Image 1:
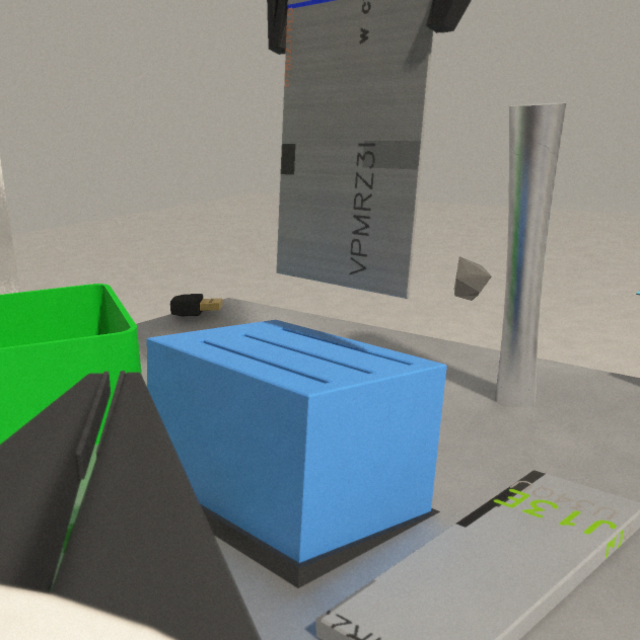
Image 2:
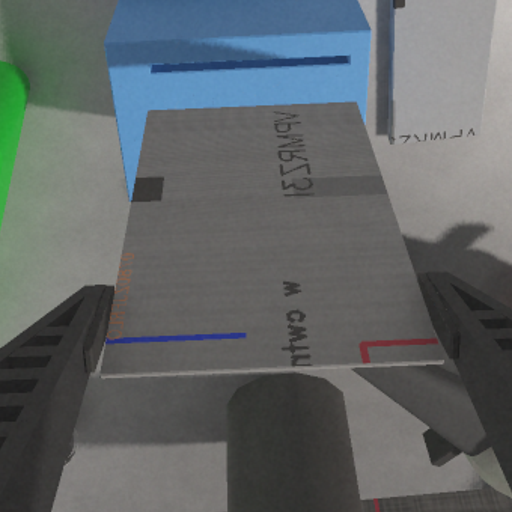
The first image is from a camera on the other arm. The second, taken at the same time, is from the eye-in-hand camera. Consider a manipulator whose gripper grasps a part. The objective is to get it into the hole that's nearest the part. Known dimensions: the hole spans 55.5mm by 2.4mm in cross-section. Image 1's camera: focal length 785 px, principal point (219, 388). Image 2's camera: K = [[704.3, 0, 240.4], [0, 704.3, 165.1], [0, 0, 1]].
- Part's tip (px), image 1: (336, 284)

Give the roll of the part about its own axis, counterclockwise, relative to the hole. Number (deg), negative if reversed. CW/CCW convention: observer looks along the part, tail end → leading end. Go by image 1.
-0.3
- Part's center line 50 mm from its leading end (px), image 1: (348, 107)
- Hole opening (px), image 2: (249, 64)
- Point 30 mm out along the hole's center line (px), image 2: (253, 117)
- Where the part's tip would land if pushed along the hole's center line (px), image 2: (249, 75)
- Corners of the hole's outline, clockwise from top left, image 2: (149, 65), (349, 56), (349, 63), (150, 73)

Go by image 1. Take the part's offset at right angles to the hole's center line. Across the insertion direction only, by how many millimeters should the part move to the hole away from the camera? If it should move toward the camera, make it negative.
+2.2 mm

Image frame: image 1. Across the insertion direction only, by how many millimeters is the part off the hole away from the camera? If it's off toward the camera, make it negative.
-2.2 mm
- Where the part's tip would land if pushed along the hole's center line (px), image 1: (332, 345)
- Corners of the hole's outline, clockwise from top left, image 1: (277, 328), (283, 327), (414, 363), (408, 364)
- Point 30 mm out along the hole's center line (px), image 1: (346, 246)

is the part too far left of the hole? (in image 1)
yes

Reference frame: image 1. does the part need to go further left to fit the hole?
no
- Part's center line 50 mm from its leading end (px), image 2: (261, 227)
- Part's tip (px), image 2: (252, 107)
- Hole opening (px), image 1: (340, 344)
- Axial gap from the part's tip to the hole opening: 0.0188 m
